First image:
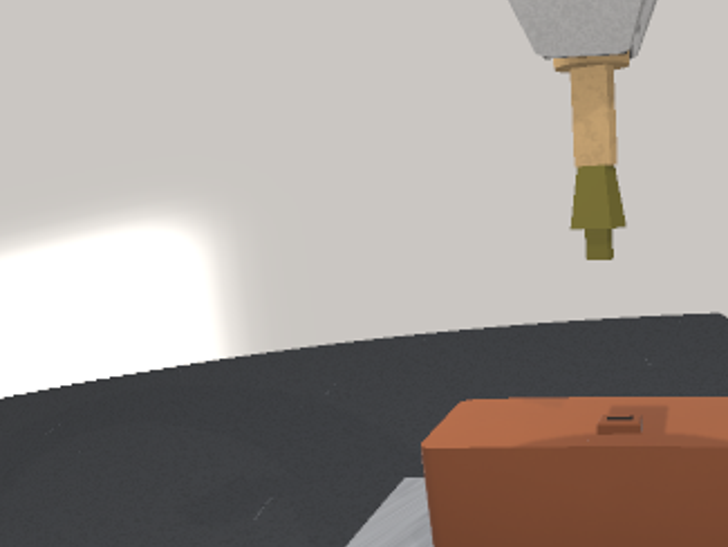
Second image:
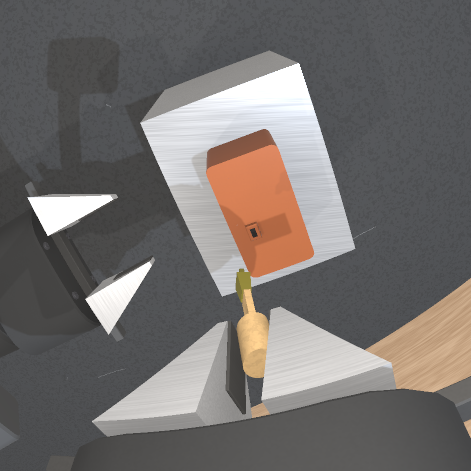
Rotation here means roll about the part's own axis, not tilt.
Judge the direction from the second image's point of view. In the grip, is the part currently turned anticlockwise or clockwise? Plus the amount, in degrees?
Clockwise, 24.5 degrees
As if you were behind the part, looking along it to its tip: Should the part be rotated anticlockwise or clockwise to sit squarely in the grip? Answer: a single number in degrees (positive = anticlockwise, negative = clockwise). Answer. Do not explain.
24.5
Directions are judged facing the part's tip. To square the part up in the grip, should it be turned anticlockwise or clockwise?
Clockwise
